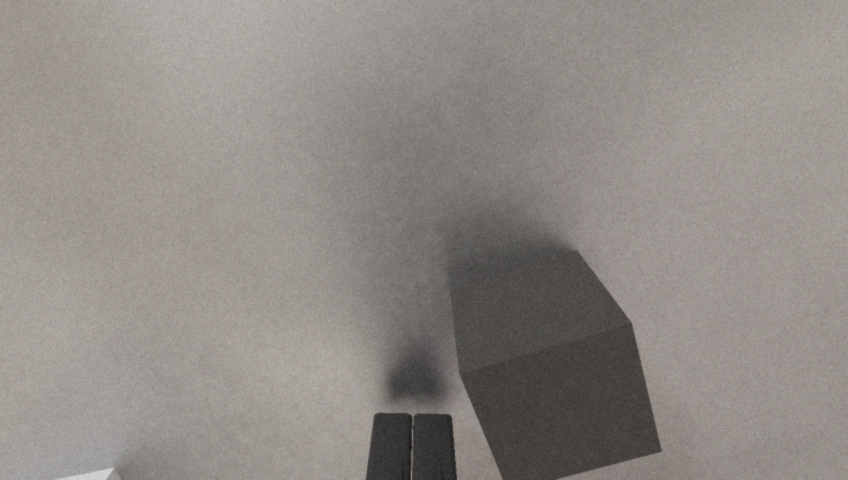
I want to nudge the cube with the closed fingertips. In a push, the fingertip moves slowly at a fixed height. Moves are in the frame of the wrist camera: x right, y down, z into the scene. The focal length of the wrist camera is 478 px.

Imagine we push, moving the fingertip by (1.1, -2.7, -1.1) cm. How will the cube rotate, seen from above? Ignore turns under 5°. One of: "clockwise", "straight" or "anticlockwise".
clockwise

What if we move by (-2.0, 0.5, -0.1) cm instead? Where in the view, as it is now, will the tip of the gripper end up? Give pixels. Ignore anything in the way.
(319, 455)
